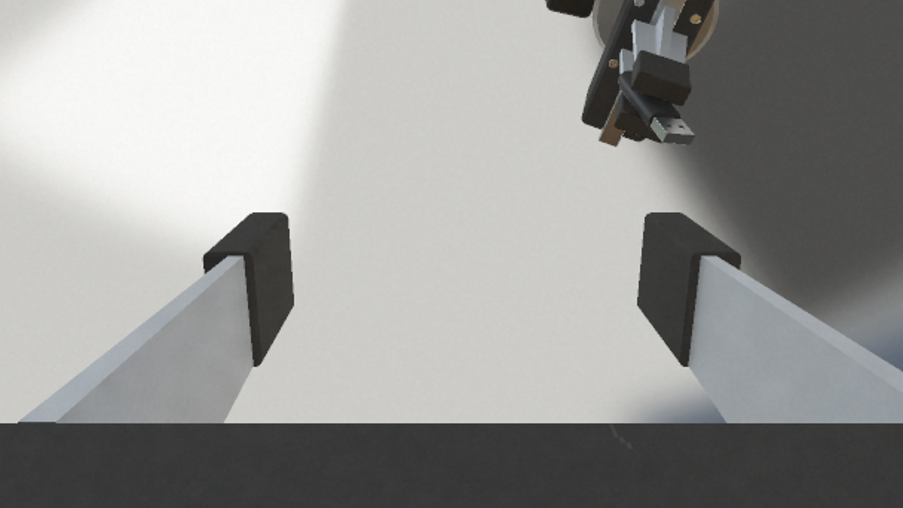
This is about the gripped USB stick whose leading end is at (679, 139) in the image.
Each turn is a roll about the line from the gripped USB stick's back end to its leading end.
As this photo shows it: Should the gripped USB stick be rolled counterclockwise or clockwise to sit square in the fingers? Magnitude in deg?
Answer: clockwise, 2°
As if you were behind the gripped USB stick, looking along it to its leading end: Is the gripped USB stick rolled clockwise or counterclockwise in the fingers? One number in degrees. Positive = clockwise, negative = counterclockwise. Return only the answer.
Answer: +2
